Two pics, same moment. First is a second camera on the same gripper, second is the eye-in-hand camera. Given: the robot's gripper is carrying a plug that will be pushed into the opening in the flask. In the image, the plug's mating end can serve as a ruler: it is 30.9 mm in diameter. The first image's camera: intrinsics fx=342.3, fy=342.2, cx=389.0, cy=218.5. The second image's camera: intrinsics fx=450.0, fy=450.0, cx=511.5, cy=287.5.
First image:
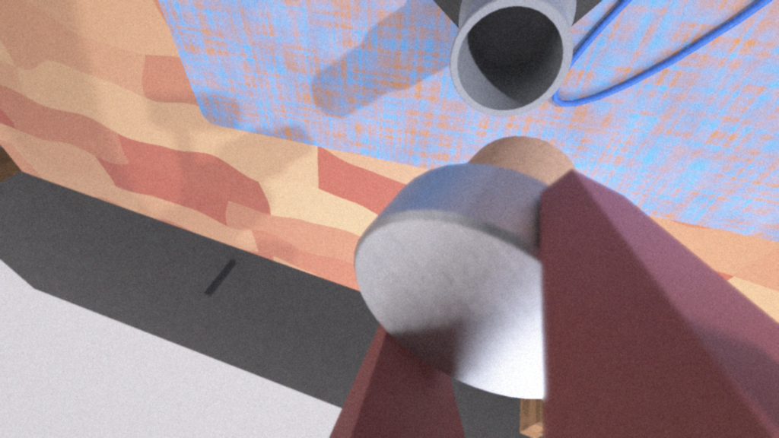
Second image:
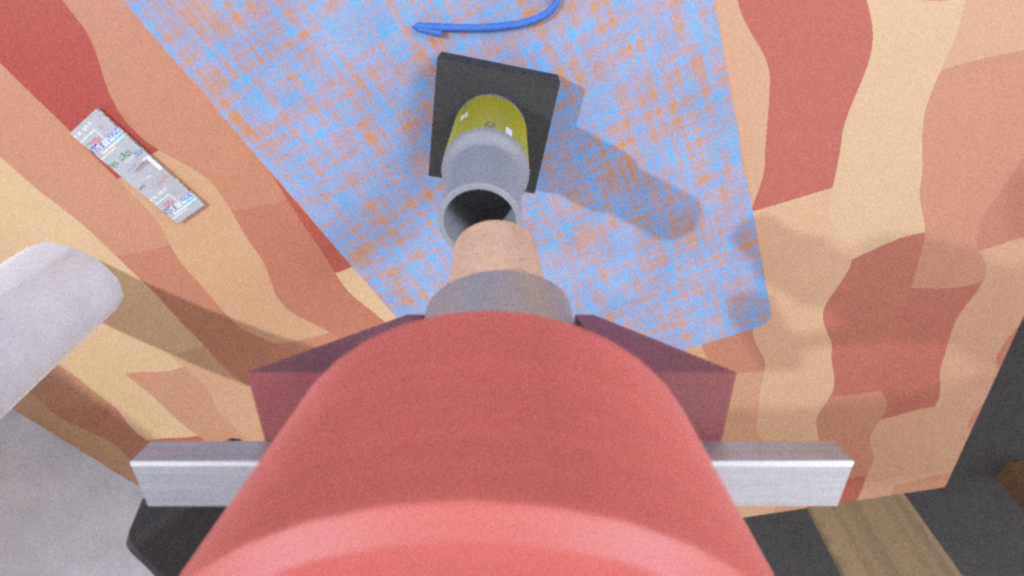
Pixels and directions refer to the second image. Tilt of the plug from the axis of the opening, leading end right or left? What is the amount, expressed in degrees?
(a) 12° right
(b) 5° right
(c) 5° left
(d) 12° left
c
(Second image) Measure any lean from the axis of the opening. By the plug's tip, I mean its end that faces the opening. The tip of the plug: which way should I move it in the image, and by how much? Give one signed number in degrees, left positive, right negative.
-5°
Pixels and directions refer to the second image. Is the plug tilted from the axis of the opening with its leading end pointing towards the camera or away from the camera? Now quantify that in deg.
towards, 12°
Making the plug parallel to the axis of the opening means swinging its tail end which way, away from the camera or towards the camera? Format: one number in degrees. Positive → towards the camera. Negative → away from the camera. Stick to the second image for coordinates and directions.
12
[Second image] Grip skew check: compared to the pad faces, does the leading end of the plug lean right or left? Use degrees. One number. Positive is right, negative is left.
-4
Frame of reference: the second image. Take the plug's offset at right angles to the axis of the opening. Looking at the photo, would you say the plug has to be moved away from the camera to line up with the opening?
Yes
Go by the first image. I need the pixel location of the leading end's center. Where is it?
[519, 186]
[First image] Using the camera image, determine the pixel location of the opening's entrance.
[507, 63]
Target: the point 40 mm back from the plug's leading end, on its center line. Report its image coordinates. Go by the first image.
[463, 304]
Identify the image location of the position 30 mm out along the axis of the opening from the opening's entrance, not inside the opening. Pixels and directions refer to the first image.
[501, 105]
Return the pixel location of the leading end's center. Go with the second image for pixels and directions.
[495, 250]
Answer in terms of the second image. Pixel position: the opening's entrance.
[479, 222]
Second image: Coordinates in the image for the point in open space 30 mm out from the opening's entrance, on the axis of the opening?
[475, 261]
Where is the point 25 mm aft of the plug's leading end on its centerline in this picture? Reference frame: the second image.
[498, 309]
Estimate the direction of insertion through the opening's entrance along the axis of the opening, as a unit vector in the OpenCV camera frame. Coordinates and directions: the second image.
[0.00, -0.61, 0.79]
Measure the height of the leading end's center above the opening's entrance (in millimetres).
44 mm
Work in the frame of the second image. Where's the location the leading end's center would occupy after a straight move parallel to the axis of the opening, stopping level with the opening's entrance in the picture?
[498, 193]
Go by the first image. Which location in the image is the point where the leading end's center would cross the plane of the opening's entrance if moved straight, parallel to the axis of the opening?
[523, 108]
